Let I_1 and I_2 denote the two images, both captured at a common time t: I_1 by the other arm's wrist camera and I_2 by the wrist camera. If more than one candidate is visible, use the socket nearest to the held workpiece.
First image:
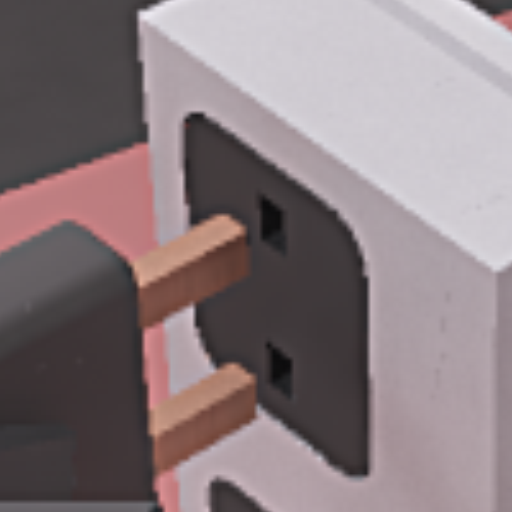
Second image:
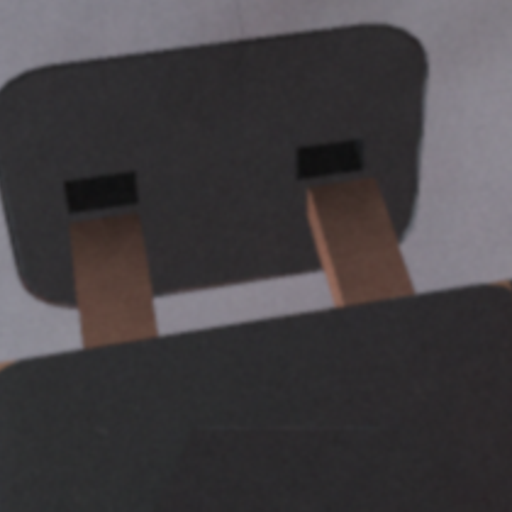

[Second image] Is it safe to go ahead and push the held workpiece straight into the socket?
Yes. It's lined up and straight, so push it straight in.

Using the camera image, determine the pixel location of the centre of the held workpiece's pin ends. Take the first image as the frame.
[244, 317]

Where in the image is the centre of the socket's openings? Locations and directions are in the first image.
[276, 300]

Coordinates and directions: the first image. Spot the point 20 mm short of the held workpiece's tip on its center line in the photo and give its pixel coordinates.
[101, 396]

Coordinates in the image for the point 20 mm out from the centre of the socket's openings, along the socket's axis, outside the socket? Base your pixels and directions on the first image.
[135, 377]

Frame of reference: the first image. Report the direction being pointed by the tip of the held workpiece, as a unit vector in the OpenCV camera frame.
[0.70, -0.46, 0.55]

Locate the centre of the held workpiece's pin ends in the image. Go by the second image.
[224, 211]

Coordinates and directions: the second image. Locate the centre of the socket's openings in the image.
[217, 175]

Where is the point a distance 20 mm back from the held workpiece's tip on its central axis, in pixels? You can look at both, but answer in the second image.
[264, 384]

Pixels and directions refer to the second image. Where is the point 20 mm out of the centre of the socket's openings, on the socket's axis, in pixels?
[254, 339]

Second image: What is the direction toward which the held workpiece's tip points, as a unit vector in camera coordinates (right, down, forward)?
[-0.21, -0.66, 0.72]

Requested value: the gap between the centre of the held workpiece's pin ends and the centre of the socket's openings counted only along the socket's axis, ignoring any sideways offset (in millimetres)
4.7 mm

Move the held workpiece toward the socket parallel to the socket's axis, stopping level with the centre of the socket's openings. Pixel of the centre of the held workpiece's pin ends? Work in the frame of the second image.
[216, 176]

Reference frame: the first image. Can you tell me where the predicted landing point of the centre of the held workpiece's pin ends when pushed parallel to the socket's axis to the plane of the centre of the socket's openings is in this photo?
[276, 299]

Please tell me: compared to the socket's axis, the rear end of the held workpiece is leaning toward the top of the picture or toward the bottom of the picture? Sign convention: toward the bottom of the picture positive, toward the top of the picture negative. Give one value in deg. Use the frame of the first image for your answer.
0.3

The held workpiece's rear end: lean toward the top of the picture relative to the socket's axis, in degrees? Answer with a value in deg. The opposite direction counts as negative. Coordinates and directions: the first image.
-0.3
